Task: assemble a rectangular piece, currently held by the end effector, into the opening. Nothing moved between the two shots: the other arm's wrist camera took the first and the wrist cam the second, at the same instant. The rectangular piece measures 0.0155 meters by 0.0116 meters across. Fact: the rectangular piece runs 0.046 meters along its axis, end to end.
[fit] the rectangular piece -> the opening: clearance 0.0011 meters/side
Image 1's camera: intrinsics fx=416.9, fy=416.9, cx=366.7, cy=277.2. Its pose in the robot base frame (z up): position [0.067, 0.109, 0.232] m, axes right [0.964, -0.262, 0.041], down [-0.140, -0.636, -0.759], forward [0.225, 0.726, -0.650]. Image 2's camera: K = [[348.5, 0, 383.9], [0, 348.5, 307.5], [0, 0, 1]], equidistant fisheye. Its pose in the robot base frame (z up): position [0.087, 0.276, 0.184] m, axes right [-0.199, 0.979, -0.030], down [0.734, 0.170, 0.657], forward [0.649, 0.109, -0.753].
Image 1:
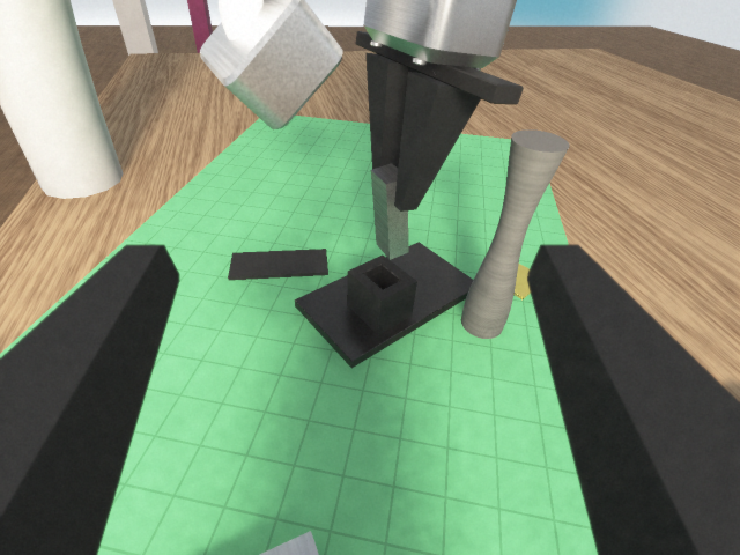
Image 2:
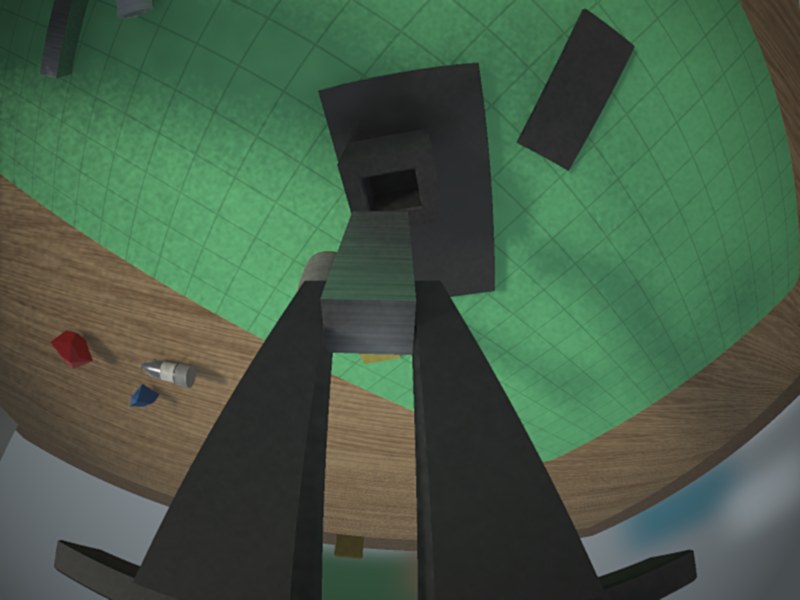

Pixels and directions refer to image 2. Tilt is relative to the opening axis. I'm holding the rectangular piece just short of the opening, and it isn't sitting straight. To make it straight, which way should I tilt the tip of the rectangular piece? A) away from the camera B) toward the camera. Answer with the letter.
B

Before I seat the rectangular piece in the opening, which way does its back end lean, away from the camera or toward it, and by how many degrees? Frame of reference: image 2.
Toward the camera, by 7 degrees.

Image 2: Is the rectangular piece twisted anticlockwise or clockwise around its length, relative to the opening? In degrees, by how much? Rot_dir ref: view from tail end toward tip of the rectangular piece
12° clockwise

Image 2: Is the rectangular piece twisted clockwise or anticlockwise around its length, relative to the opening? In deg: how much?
12° clockwise

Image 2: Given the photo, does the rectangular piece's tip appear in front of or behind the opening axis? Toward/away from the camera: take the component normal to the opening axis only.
behind

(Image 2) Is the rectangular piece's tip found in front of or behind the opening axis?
behind

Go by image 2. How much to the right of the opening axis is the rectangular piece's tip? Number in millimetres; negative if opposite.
-3.1

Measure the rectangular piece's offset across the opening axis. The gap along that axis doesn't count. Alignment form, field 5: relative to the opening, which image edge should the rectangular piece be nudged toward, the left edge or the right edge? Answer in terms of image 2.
Right edge
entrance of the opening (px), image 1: [382, 276]
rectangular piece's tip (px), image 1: [392, 248]
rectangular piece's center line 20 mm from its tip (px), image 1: [390, 218]
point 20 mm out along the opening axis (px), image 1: [384, 248]
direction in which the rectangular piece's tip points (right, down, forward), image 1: [0.07, 0.72, 0.69]
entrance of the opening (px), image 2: [392, 192]
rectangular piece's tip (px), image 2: [380, 230]
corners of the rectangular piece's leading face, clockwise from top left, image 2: [352, 211], [407, 212], [406, 249], [353, 248]
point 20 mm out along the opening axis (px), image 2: [391, 219]
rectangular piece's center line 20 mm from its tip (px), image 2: [376, 261]
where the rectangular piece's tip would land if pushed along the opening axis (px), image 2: [382, 200]
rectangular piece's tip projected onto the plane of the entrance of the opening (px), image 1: [389, 278]
